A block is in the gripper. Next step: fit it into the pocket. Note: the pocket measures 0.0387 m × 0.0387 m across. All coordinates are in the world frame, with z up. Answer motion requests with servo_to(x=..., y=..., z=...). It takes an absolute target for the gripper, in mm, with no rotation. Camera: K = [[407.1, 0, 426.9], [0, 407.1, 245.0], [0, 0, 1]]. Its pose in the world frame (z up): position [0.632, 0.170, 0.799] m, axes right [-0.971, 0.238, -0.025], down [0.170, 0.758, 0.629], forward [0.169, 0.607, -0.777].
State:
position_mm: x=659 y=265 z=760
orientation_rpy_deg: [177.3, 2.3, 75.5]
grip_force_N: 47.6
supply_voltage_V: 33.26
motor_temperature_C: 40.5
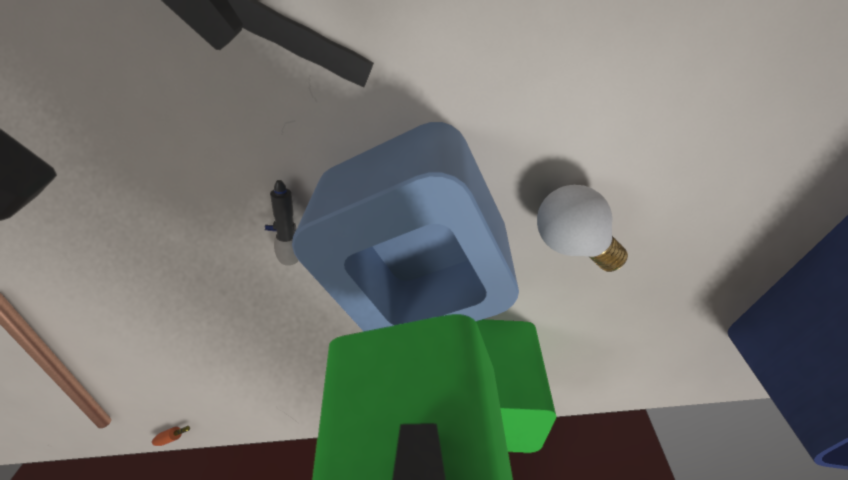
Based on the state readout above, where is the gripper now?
x=659 y=265 z=760
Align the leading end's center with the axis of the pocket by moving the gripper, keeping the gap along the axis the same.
servo_to(x=661, y=267, z=760)
